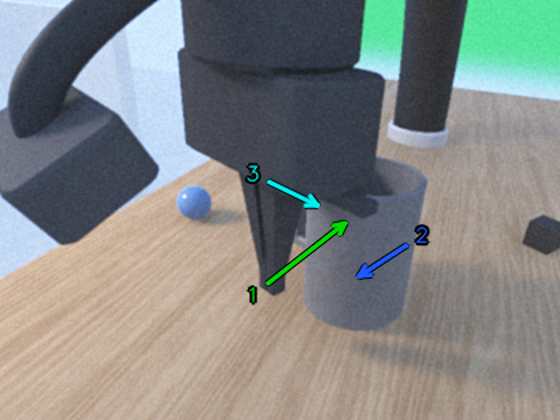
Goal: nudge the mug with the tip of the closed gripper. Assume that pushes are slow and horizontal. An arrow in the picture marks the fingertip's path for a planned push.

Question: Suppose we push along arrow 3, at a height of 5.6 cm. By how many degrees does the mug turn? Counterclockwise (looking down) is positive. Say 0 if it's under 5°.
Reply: 0
